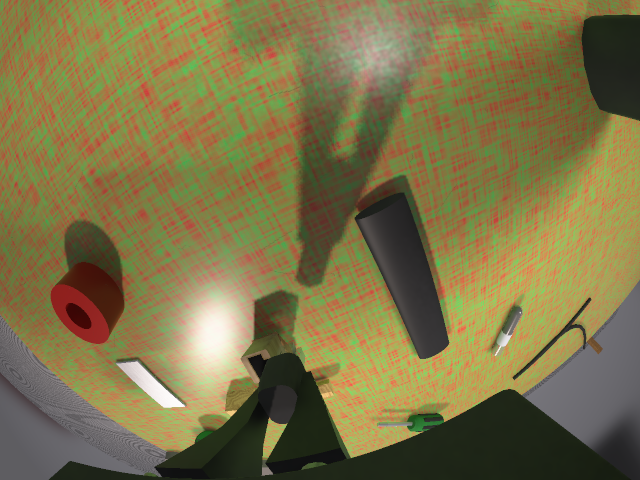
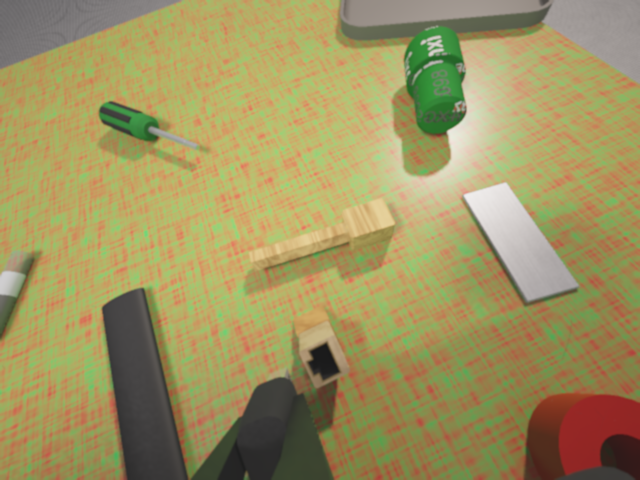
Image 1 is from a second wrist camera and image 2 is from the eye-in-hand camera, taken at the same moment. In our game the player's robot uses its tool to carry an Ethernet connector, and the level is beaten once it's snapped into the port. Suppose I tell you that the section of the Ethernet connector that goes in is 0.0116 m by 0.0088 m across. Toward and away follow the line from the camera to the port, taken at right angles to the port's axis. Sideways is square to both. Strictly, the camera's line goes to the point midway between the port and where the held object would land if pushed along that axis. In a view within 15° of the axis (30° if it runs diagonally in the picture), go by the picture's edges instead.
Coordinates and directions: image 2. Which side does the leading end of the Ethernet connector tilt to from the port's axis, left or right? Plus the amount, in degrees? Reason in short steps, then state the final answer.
Leading end at (284, 385)
30 mm back along its center line: (271, 437)
If it were straight, that would be at (279, 440)
The difference has a component of 8.3 px left
At about 3.85 px/mm, that's 8.3 / 3.85 = 2.2 mm
Its rear end leans asin(2.2 / 30) = 4° that way, so its leading end points right
Final answer: 4° right
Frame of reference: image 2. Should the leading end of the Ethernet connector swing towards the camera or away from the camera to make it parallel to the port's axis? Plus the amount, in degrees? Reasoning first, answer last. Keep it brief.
If it were straight, the Ethernet connector would be seen about 25° from end-on
It's seen about 24° from end-on
Its rear end leans 25 - 24 = 1° towards the camera, so its leading end points away from the camera
Final answer: 1° towards
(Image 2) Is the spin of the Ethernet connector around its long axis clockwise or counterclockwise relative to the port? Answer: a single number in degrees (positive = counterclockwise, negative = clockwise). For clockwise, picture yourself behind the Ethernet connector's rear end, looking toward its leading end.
-4
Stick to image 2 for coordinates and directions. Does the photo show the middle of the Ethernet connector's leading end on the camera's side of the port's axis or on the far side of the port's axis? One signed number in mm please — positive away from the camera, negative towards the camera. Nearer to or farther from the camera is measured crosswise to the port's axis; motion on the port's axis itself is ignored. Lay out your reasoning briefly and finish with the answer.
Image 2: leading end at (284, 385), port at (324, 361)
Image 1: leading end at (291, 355), port at (260, 367)
Let g be the gap along the axis, d the offset away from image 2's camera, and s the offset to the right in image 2
s ≈ -15.4 mm
In image 2 it looks 4.1 mm out along the axis: 0.38 g + 0.91 d + 0.16 s = 4.1
In image 1 it looks -11.5 mm out along the axis: 0.55 g - 0.7 d + 0.46 s = -11.5
Solving: g = 0.8 mm, d = 6.9 mm
Final answer: +6.9
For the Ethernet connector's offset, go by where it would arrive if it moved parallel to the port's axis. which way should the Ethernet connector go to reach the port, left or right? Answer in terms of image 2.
right
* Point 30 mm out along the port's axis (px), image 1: (238, 404)
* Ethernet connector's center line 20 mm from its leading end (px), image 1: (286, 379)
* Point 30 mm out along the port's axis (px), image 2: (335, 406)
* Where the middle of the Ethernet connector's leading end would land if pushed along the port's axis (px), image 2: (284, 384)
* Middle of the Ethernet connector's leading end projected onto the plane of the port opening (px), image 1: (291, 354)
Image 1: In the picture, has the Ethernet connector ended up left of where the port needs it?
No
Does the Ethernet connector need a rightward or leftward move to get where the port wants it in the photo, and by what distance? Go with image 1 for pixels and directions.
Leftward, 10.2 mm
